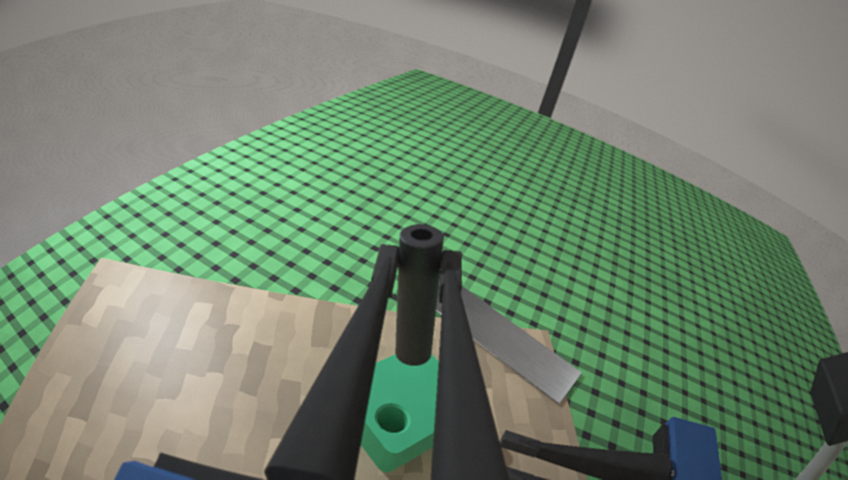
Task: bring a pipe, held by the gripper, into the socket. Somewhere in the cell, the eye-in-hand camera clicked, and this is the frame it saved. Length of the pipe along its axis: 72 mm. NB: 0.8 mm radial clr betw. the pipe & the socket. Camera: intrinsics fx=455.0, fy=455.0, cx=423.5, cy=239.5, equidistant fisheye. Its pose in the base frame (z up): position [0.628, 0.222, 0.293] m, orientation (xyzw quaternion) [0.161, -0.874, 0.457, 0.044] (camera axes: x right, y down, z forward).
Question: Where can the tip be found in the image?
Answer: (413, 352)
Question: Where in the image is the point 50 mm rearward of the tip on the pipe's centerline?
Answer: (418, 276)
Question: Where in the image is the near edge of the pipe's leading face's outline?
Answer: (408, 365)
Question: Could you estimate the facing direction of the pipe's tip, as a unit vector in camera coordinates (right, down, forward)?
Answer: [-0.06, 0.85, 0.53]
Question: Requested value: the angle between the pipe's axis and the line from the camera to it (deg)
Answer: 44°
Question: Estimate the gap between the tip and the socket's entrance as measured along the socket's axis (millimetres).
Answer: 79.0 mm
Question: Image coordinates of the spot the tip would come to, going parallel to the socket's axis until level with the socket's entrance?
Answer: (388, 425)
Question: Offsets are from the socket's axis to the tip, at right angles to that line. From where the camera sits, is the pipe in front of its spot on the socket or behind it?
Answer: in front
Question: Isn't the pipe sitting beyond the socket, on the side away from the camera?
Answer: No
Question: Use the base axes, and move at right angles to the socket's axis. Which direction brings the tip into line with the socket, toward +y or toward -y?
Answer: -y
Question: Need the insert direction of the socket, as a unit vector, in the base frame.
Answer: [0.00, 0.00, -1.00]
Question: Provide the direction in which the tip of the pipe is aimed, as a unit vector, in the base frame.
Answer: [-0.18, 0.04, -0.98]
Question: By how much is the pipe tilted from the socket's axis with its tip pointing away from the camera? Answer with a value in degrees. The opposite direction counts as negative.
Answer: -2
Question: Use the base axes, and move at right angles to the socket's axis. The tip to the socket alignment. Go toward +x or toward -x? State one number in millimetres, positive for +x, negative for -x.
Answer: -1.0
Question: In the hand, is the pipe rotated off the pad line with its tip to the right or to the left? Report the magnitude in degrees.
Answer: 0°
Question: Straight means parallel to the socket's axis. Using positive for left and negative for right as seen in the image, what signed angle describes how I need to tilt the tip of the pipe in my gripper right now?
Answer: 10°
